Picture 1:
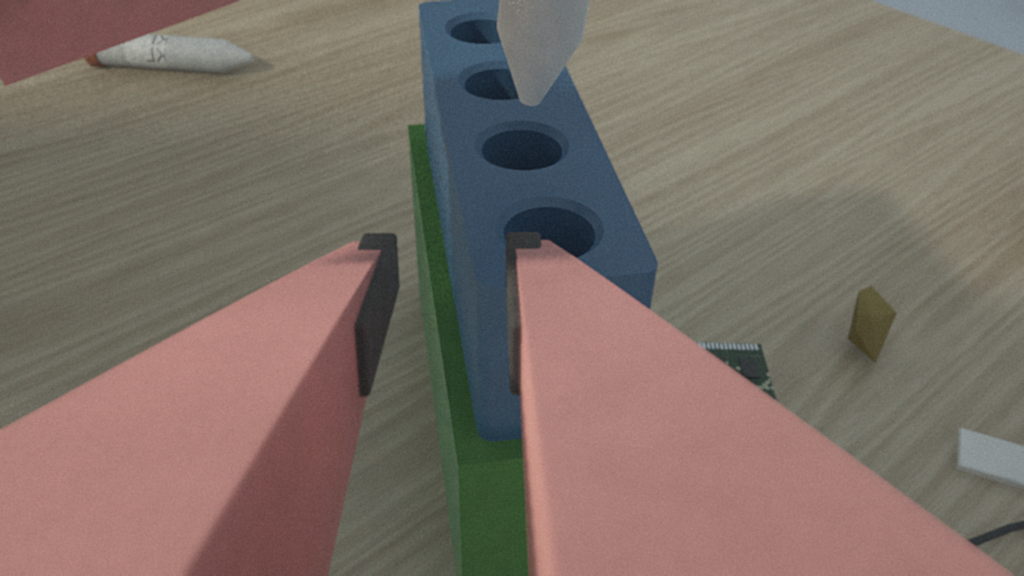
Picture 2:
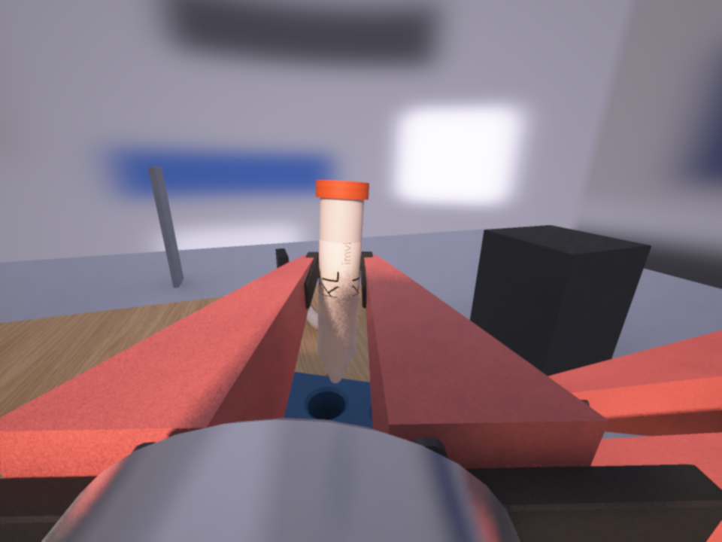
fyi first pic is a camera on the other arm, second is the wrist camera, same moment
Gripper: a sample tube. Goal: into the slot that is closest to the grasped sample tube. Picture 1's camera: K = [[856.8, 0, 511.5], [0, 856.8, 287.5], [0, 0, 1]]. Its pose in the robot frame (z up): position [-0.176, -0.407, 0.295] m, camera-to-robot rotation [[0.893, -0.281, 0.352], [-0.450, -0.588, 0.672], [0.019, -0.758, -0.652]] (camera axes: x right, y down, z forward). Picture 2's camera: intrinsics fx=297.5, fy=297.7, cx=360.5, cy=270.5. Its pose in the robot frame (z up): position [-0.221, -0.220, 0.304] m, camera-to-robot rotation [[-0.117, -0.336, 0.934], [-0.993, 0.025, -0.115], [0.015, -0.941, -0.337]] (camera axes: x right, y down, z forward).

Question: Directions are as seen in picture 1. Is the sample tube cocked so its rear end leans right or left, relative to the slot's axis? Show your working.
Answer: Tip at (530, 100)
20 mm back along its center line: (539, 30)
If it were straight, that would be at (532, 30)
The difference has a component of 7.4 px right
At about 3.91 px/mm, that's 7.4 / 3.91 = 1.9 mm
Its rear end leans asin(1.9 / 20) = 5° that way, so its tip points left
Final answer: right

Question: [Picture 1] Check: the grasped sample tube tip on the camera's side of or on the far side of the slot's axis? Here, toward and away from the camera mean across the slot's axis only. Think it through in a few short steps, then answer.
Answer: Picture 1: tip at (530, 100), slot at (522, 144)
Picture 2: tip at (335, 380), slot at (326, 402)
Let g be the gap along the axis, d the offset away from picture 1's camera, and s the offset to the right in picture 1
s ≈ 1.8 mm
In picture 1 it looks 11.8 mm out along the axis: 0.86 g + 0.52 d = 11.8
In picture 2 it looks 5.7 mm across the axis (right is positive): -0.87 d + 0.49 s = 5.7
Solving: g = 17.1 mm, d = -5.5 mm
Final answer: camera's side

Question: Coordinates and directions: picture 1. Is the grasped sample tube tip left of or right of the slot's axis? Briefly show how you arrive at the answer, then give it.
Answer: Tip at (530, 100), slot at (522, 144)
Gap along the axis ≈ 17.1 mm
Pushed straight in, it lands at (528, 154)
Its miss has a component of 6.2 px right
Scale that way ≈ 3.49 px/mm
Offset = 6.2 / 3.49 = 1.8 mm
Final answer: right
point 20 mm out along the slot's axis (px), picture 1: (524, 81)
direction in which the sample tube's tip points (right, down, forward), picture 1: [-0.11, 0.75, 0.65]
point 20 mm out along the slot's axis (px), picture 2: (325, 375)
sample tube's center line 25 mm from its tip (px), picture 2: (336, 342)
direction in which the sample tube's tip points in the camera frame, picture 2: [-0.05, 0.97, 0.25]
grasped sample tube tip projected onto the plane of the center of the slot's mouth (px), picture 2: (335, 403)
